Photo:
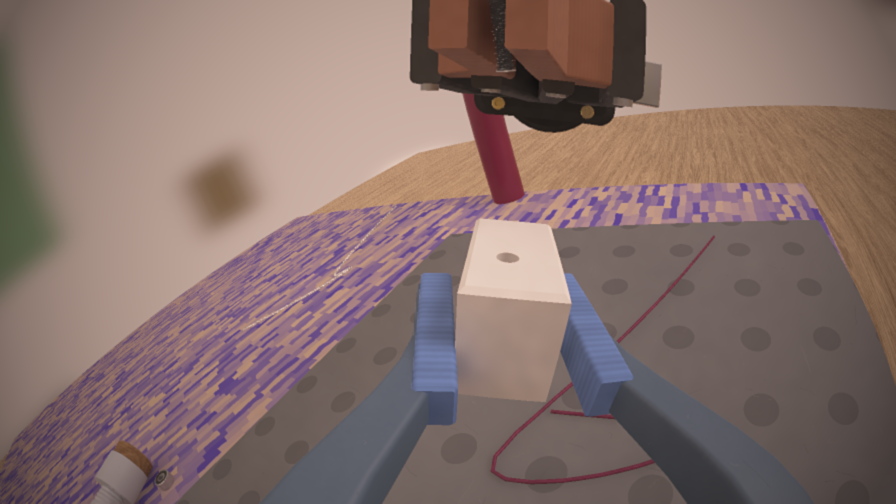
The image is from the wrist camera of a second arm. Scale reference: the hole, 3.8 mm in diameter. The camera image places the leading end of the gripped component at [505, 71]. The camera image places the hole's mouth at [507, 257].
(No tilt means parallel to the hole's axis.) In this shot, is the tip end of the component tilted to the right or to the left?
It's tilted to the right.

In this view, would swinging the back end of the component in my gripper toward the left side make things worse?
Yes

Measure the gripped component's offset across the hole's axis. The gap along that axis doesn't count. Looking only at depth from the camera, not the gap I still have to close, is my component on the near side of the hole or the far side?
It's on the far side.

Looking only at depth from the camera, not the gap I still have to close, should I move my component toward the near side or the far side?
Toward the near side.

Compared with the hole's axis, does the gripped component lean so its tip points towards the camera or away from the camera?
away
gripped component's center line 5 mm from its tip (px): [502, 37]
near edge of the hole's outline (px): [507, 262]
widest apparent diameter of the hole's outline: 23 px
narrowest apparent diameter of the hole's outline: 10 px
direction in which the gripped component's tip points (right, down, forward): [0.12, 0.83, 0.54]
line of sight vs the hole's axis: 64.7 degrees

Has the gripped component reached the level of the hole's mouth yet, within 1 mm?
no
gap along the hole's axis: 28.6 mm
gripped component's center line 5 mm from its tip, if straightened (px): [506, 37]
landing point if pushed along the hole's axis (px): [494, 254]
